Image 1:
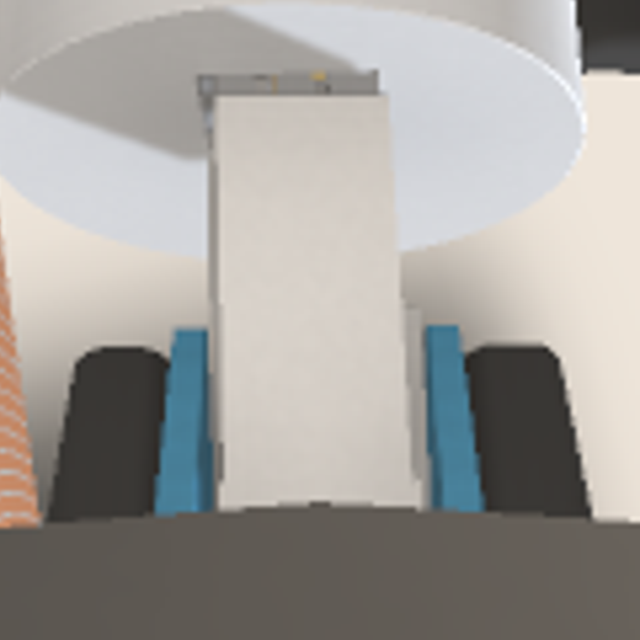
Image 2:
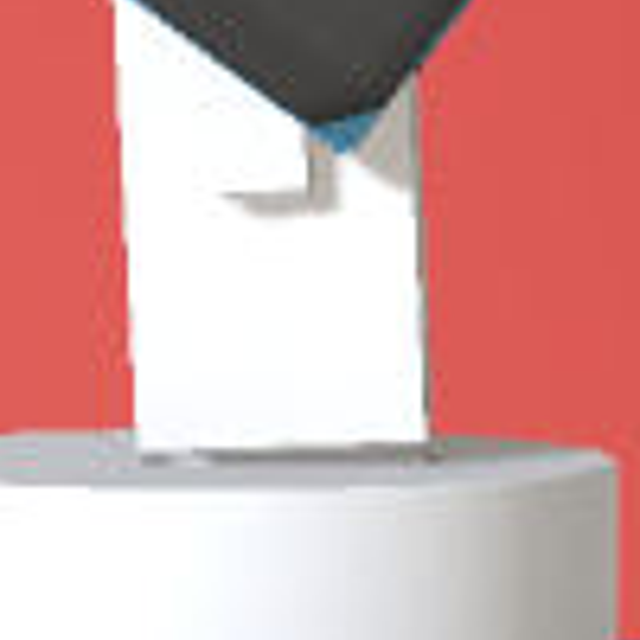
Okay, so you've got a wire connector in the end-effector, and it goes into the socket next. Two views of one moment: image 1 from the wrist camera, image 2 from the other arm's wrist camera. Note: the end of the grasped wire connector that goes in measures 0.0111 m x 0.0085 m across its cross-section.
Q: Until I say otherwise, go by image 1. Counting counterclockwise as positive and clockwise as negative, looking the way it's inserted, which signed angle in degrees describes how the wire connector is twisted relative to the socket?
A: -7.3°
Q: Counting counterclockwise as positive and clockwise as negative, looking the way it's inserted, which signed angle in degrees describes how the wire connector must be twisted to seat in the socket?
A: 7.3°
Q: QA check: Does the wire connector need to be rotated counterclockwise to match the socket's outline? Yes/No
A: Yes
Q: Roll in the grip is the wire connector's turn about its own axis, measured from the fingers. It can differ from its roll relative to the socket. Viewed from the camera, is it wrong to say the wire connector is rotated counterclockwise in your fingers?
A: Yes
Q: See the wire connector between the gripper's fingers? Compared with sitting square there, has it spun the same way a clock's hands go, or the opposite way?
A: It has spun the same way as a clock's hands, by 5.2°.
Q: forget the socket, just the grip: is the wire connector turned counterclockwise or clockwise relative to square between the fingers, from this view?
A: clockwise
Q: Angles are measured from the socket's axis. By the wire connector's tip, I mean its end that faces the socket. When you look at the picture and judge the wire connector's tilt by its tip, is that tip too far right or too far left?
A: The tip is too far left.
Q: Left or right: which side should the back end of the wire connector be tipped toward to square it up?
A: Left
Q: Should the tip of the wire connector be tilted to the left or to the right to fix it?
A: The tip should be tilted to the right.
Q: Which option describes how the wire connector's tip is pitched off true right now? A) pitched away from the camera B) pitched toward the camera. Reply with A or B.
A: B
